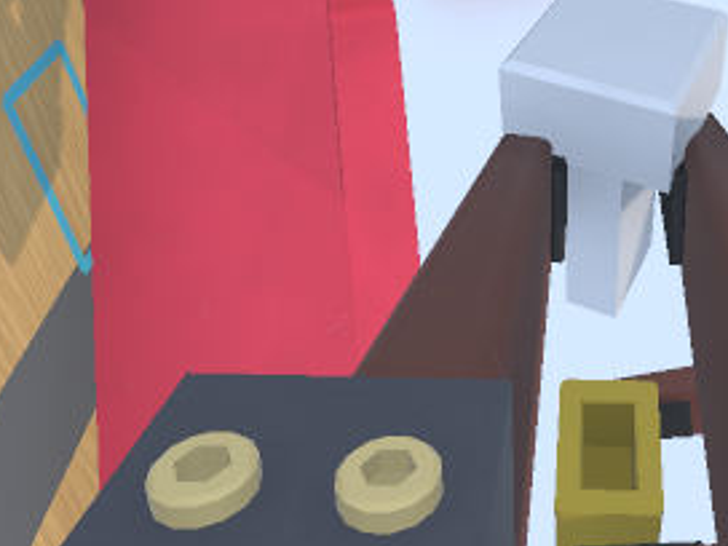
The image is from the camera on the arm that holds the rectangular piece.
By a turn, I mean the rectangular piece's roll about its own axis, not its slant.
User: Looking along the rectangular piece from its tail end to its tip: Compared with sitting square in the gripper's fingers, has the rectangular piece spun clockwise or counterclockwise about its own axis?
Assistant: Clockwise
